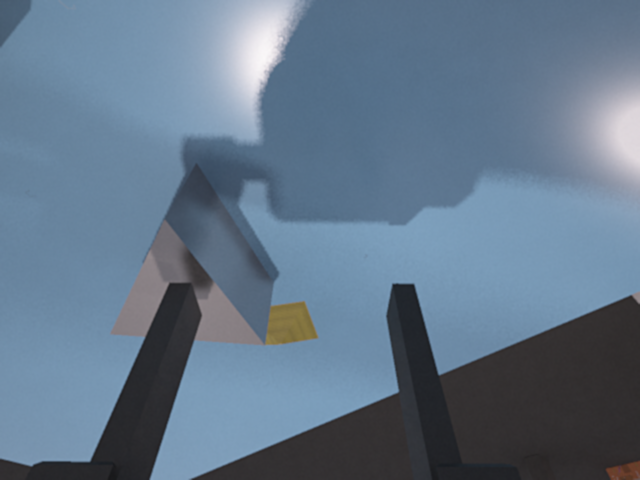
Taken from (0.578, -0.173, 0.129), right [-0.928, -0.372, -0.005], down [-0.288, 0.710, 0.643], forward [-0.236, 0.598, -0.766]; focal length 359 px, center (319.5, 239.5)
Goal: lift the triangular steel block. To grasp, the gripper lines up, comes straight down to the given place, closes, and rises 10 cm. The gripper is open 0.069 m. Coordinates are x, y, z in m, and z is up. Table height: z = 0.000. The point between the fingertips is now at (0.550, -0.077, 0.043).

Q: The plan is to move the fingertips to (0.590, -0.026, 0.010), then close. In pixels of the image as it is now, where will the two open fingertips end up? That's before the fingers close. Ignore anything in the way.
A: (116, 288) and (257, 289)

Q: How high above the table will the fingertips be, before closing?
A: 0.010 m

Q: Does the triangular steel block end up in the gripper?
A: No

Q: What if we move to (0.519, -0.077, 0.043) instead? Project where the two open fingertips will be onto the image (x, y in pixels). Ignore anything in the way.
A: (280, 315) and (460, 316)

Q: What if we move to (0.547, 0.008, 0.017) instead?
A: (190, 355) and (313, 356)

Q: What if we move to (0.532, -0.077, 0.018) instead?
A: (255, 263) and (417, 263)
